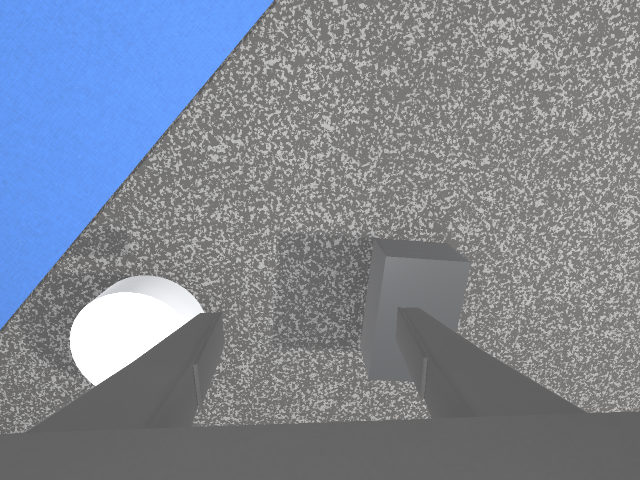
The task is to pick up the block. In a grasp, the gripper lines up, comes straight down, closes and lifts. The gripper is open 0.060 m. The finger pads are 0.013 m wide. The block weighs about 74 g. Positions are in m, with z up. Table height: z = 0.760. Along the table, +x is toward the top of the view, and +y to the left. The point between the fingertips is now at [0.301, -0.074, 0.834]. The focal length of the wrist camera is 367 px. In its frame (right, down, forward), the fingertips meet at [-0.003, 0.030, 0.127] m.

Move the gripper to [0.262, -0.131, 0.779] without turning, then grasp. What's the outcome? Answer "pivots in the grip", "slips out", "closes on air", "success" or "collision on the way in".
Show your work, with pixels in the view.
Open fingertips: [361, 339] and [473, 335]
Their height above the table: 0.019 m
Way in: clear.
The fingers overlap it by 0.012 m from their tips.
Width at the pads: 0.040 m
Once gripped, the pads press on it head-on.
Weight: about 74 g
Center of mass: [409, 309], 0.015 m horizontally from the middle of where it's gripped
The pads can hold that.
Answer: success

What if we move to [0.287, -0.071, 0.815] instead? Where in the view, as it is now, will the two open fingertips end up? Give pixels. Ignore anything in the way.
[229, 336] and [375, 331]

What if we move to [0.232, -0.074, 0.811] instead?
[246, 436] and [375, 432]

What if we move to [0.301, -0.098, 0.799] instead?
[296, 286] and [431, 282]

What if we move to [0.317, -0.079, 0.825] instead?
[240, 276] and [406, 272]

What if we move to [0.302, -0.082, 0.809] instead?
[256, 295] and [400, 291]

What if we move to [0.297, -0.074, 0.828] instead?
[228, 329] and [391, 325]

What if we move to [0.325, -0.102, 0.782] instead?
[305, 223] and [432, 221]
